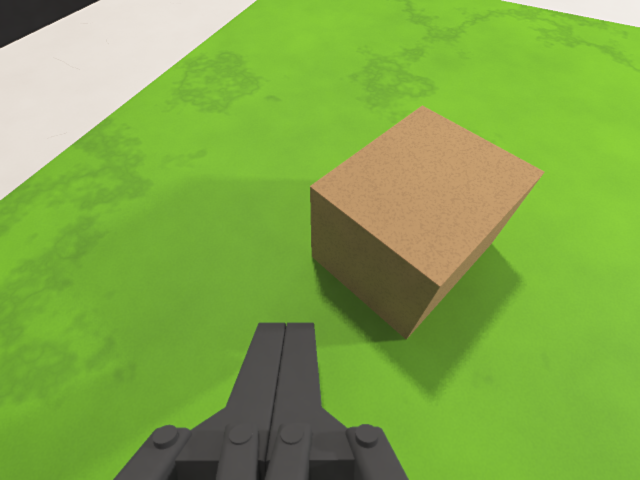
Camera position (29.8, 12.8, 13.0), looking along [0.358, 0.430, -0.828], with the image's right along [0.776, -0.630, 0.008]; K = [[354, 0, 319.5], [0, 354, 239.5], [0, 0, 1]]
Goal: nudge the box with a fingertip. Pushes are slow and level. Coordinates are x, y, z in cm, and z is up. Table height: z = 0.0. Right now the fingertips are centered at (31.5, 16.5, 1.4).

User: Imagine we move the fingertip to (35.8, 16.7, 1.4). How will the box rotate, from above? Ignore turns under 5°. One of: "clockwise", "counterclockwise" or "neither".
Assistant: neither
